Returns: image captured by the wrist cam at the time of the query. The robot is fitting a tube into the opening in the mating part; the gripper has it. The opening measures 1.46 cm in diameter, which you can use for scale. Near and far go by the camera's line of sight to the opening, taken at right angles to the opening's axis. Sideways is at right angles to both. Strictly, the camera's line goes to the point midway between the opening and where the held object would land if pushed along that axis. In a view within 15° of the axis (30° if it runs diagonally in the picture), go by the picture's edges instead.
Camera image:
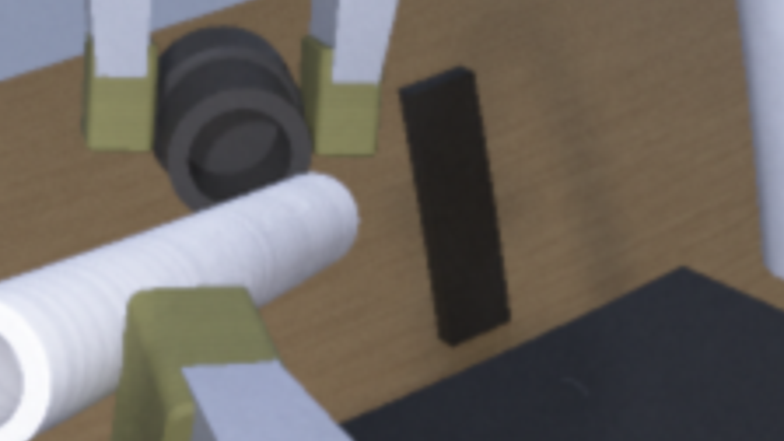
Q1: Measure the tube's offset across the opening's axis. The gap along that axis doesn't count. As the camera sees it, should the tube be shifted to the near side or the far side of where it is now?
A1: the far side

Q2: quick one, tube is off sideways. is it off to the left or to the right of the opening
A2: to the right

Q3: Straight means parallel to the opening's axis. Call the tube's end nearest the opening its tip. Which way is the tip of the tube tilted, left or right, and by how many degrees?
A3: Right, 18 degrees

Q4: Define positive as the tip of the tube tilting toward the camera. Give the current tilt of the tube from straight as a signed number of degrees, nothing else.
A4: -27

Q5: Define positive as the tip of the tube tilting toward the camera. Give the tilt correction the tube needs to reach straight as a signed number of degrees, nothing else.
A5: 27

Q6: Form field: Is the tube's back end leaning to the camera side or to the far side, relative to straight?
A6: The back end leans 27° to the camera side.
